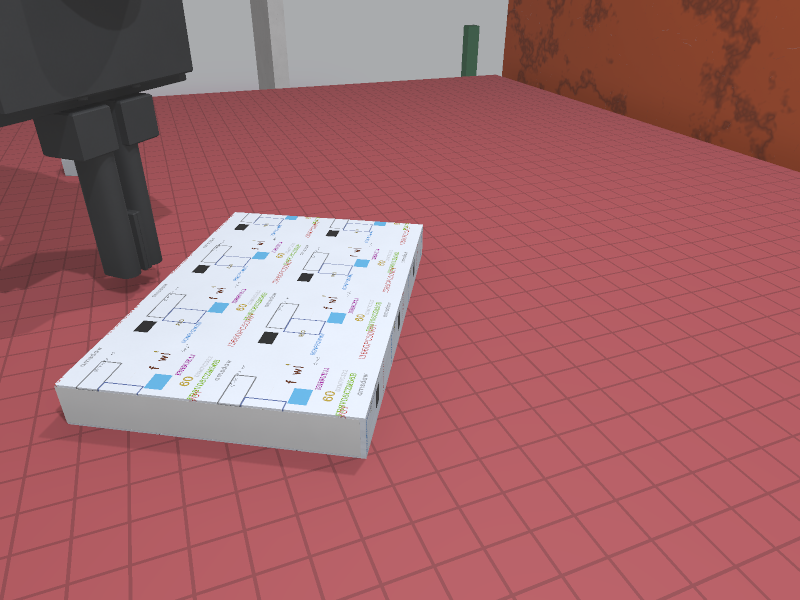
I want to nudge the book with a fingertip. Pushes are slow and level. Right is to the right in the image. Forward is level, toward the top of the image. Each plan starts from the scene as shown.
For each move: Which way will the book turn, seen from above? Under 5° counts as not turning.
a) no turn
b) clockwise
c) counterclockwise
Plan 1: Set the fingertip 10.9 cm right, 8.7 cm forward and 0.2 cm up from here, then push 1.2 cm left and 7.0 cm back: a
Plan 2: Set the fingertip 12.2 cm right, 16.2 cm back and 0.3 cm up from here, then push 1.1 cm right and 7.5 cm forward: c
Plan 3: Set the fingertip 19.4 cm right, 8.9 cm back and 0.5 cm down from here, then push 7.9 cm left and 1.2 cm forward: b
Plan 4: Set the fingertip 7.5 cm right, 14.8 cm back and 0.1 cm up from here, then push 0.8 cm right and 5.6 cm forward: a
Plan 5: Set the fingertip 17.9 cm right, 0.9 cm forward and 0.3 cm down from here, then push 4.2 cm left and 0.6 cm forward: c
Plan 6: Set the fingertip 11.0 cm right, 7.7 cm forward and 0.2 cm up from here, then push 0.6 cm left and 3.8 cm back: a
